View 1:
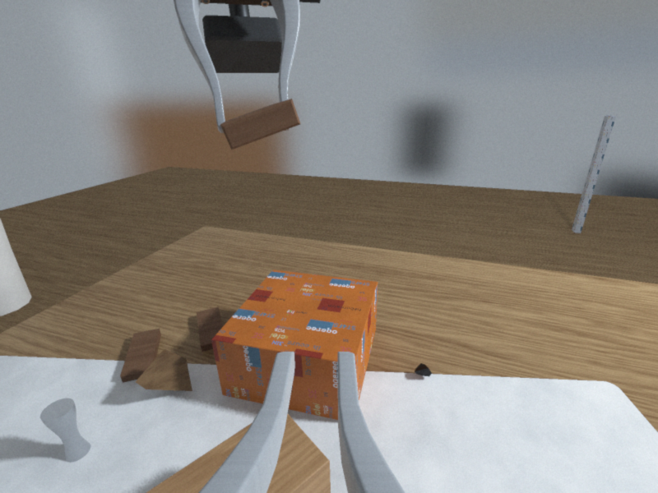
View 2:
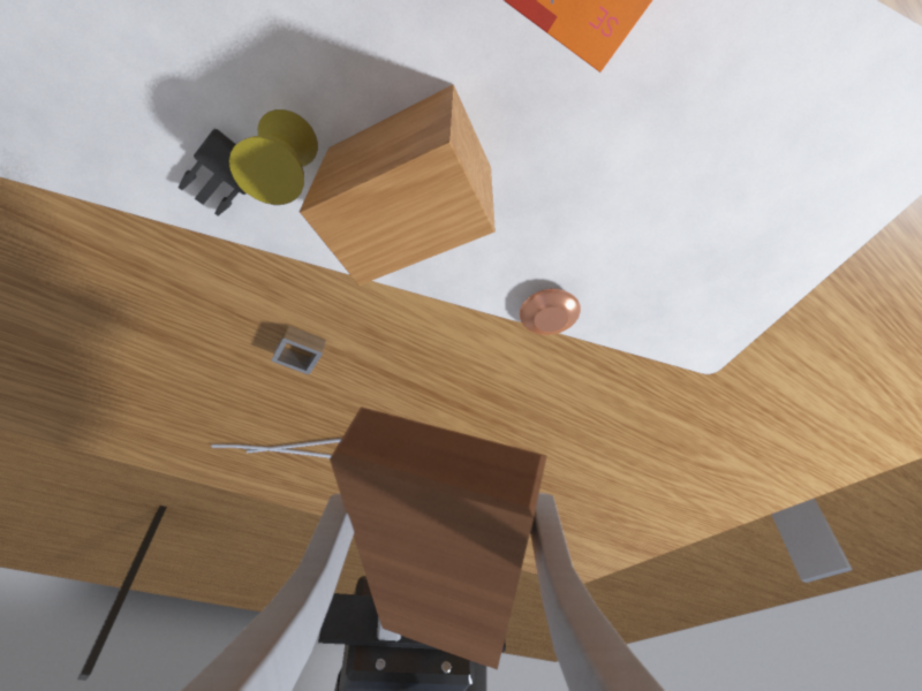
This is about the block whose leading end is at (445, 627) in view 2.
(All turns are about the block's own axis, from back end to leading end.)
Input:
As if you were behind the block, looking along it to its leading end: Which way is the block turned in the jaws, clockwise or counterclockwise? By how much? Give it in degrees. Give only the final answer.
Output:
clockwise, 17°

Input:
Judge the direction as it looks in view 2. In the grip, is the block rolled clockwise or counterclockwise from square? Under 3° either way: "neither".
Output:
clockwise

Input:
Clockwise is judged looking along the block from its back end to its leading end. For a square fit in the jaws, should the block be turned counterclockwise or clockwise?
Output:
counterclockwise

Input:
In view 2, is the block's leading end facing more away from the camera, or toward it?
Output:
away

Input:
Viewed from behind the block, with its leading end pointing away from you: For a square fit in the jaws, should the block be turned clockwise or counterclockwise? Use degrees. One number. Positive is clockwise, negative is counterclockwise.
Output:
-17
